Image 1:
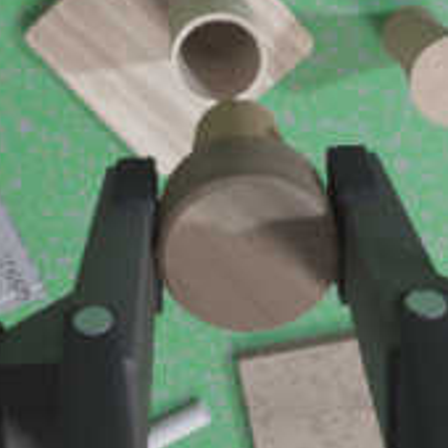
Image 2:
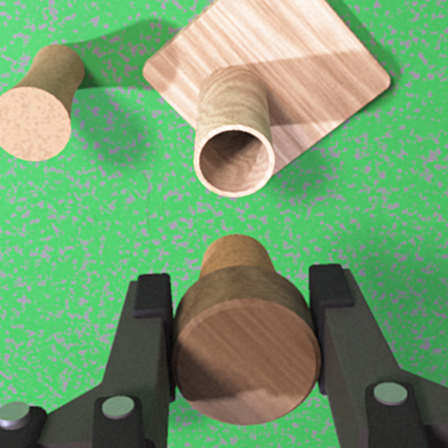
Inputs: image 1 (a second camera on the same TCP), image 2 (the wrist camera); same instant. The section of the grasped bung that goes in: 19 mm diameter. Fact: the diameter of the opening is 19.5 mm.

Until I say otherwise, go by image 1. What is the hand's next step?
Tilt the grasped bung's rear end 3 deg to the right and 6 deg nearer to the camera, pivoting on its tip. Then push it straight in.
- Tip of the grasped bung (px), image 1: [236, 136]
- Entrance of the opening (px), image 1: [219, 60]
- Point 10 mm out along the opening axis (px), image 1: [221, 72]
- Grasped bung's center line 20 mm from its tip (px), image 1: [242, 191]
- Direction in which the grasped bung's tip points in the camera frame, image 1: [0.01, -0.36, 0.93]
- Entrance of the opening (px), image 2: [234, 161]
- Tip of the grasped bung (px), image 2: [236, 264]
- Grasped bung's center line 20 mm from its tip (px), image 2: [240, 310]
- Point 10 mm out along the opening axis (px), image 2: [234, 178]
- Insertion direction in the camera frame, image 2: [0.04, -0.47, 0.88]
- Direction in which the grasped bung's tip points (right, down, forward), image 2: [0.01, -0.36, 0.93]
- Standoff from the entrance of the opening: 51 mm
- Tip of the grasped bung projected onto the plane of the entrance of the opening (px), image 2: [233, 161]
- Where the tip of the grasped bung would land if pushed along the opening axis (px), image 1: [219, 60]
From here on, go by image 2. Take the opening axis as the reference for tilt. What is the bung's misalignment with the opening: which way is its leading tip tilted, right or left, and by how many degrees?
Left, 2 degrees
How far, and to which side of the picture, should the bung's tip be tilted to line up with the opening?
2° to the right
